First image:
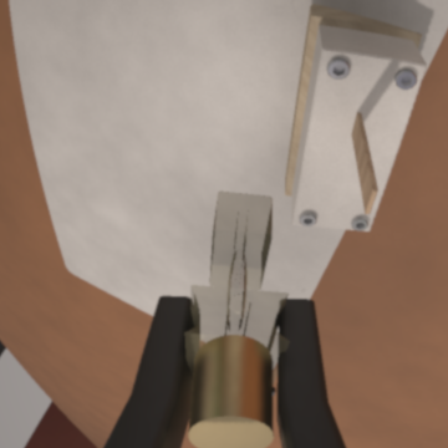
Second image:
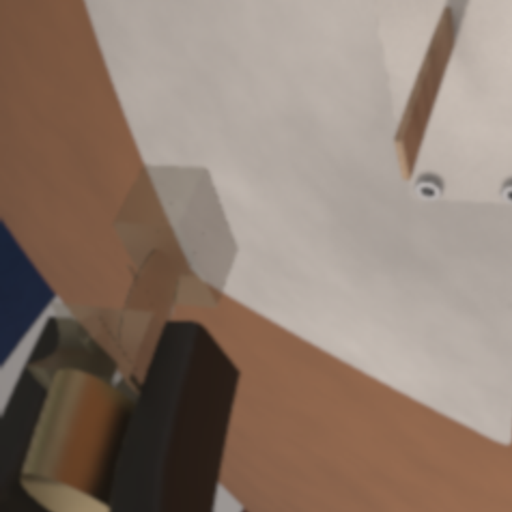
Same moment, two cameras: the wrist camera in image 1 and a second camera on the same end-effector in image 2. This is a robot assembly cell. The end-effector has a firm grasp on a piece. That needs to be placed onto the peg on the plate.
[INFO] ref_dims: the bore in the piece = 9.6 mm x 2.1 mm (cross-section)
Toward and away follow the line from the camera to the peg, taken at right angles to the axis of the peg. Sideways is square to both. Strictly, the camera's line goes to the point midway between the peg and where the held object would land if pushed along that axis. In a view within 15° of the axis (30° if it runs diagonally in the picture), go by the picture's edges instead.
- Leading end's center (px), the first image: [241, 223]
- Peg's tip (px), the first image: [371, 203]
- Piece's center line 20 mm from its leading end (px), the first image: [236, 295]
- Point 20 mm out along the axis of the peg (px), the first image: [381, 263]
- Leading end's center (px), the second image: [191, 208]
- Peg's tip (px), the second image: [402, 161]
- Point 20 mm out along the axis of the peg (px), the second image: [371, 262]
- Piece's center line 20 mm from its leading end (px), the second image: [147, 316]
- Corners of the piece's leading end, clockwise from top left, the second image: [141, 163], [208, 165], [239, 250], [178, 245]
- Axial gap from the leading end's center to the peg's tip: 12.1 mm
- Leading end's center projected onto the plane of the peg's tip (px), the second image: [218, 153]
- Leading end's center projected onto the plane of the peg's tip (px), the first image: [244, 188]

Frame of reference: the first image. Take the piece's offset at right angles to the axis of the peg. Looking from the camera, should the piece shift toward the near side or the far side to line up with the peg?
Far side

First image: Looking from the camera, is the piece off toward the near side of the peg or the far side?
Near side

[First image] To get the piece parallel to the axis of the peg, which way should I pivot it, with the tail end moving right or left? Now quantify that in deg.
1° left

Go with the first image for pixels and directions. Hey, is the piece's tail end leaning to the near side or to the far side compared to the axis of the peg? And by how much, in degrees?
0°

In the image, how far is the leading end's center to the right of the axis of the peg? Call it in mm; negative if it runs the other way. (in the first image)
-31.7

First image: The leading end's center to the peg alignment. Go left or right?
Right

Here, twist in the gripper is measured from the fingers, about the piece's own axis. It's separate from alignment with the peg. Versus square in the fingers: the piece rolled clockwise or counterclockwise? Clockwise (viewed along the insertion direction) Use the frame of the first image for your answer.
Clockwise
